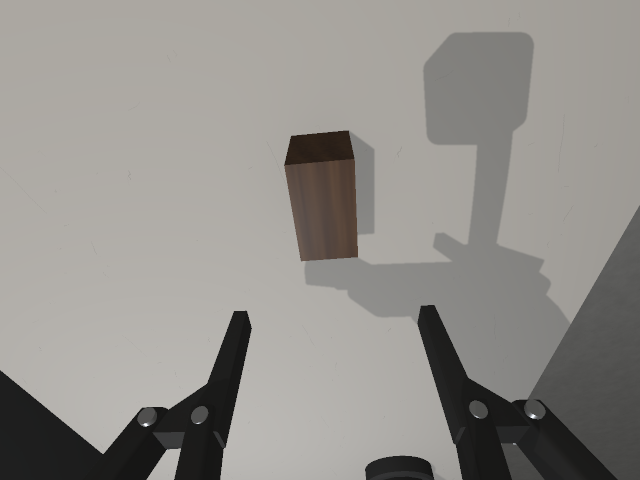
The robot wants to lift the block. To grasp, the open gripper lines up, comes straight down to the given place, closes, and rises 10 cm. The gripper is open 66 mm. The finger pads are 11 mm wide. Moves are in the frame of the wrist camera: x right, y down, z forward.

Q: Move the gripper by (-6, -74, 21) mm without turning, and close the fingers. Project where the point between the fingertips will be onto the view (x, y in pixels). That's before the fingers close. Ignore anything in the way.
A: (319, 144)

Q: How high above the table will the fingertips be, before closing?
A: 24 mm

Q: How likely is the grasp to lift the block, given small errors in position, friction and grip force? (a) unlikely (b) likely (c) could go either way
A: c
